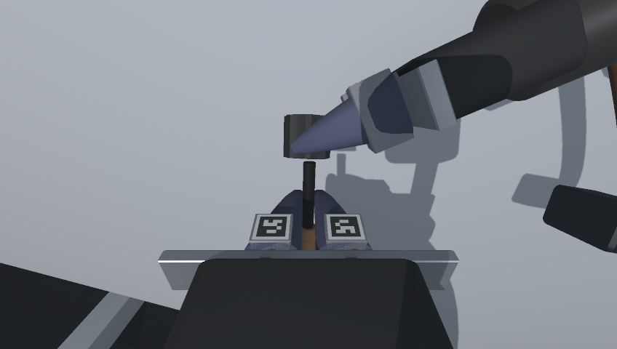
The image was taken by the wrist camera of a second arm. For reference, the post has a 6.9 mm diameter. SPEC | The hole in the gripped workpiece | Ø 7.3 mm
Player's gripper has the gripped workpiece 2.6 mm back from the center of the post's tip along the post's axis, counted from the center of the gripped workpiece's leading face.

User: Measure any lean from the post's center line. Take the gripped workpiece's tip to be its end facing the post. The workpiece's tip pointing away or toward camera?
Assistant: toward
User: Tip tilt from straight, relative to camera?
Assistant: 11° toward the camera.
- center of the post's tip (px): [309, 162]
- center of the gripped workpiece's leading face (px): [306, 157]
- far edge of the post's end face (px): [309, 160]
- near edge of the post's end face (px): [309, 164]
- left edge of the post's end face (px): [303, 162]
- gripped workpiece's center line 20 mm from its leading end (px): [307, 120]
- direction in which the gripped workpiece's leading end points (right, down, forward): [-0.03, 0.99, 0.12]
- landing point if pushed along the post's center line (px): [306, 162]
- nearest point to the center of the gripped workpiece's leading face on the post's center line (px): [309, 157]
